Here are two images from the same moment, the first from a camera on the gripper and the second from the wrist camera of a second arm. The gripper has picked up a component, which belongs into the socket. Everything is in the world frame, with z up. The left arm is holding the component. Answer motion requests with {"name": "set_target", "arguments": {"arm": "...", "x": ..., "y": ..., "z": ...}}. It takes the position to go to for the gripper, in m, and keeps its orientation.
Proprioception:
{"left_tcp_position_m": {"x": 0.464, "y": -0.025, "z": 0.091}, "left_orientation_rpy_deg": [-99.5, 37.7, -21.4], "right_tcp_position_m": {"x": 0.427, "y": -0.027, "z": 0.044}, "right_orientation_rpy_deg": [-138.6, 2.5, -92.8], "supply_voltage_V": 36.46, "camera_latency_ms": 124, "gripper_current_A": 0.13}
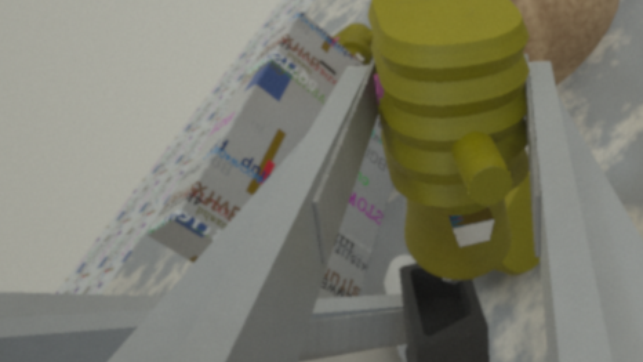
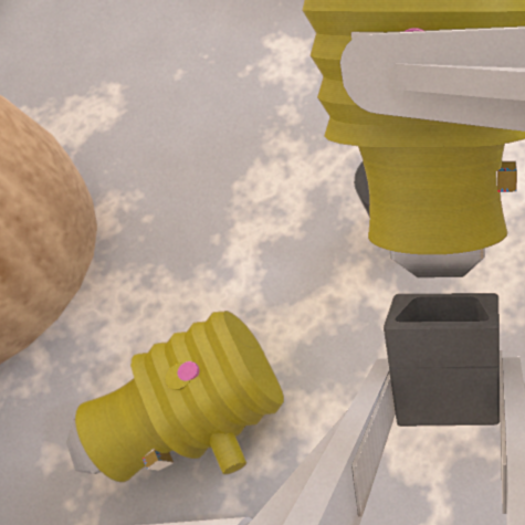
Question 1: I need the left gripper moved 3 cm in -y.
{"name": "set_target", "arguments": {"arm": "left", "x": 0.464, "y": -0.055, "z": 0.091}}
